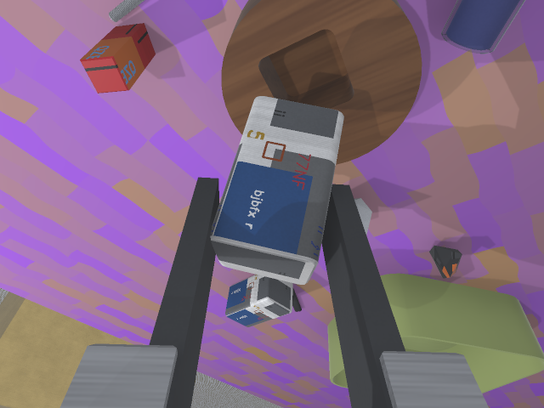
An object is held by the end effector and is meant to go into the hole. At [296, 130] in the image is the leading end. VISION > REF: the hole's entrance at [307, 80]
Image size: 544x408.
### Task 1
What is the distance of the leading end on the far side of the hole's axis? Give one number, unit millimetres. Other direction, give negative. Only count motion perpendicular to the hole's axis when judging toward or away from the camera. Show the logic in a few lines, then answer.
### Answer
Leading end at [296, 130], hole at [307, 80]
Gap along the axis ≈ 29.7 mm
Pushed straight in, it lands at [297, 94]
Its miss has a component of 14.0 px farther from the camera
Scale that way ≈ 2.0 px/mm
Offset = 14.0 / 2.0 = 7.0 mm
=> 7.0
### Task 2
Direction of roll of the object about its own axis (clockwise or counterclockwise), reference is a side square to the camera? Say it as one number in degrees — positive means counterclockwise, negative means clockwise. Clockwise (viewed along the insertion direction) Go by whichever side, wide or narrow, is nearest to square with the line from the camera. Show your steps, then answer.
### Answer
Across its leading end, its midline runs from [257, 122] to [335, 138]
Square to the camera, that would run from [257, 120] to [334, 140]
So it's rolled about 4° counterclockwise
=> 4
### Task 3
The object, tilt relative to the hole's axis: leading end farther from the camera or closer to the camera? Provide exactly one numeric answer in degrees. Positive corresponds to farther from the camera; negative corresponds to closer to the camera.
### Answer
-17
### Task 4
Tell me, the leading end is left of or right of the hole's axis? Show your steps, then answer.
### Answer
Leading end at [296, 130], hole at [307, 80]
Gap along the axis ≈ 29.7 mm
Pushed straight in, it lands at [297, 94]
Its miss has a component of 9.8 px left
Scale that way ≈ 2.14 px/mm
Offset = 9.8 / 2.14 = 4.6 mm
=> Left
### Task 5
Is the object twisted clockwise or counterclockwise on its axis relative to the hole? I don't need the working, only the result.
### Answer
Clockwise
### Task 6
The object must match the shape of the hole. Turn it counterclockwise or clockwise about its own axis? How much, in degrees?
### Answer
Counterclockwise, 30°
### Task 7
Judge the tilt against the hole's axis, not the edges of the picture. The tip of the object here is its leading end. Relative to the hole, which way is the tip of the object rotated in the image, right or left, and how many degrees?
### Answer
Right, 10 degrees
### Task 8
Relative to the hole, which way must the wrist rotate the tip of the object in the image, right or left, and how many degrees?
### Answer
Left, 10 degrees
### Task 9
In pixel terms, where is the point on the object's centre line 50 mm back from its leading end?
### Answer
[268, 241]
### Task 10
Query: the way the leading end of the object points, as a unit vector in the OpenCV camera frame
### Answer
[0.23, -0.88, 0.42]
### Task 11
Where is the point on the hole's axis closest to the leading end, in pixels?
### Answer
[307, 115]
